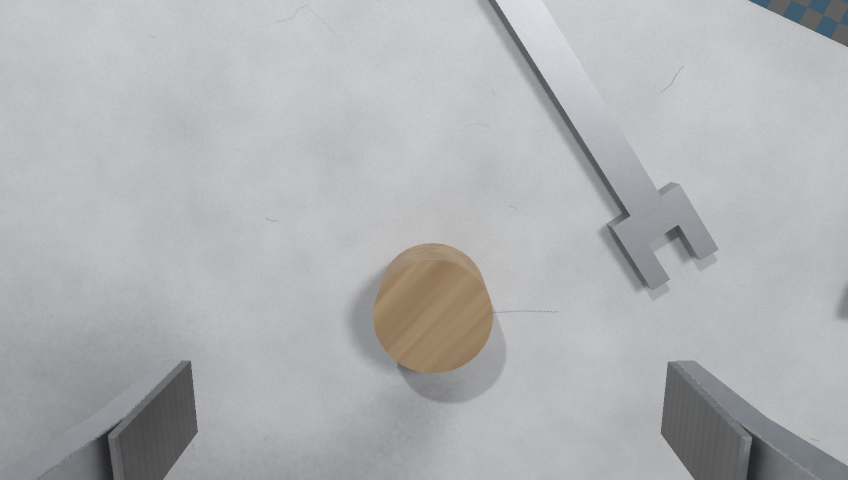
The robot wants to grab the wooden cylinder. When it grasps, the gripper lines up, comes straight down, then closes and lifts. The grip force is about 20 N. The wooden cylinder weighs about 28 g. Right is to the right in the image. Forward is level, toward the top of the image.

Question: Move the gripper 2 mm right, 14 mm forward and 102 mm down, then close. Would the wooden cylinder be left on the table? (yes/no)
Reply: yes

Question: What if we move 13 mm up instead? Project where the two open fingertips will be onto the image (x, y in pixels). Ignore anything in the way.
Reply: (169, 427) and (689, 429)
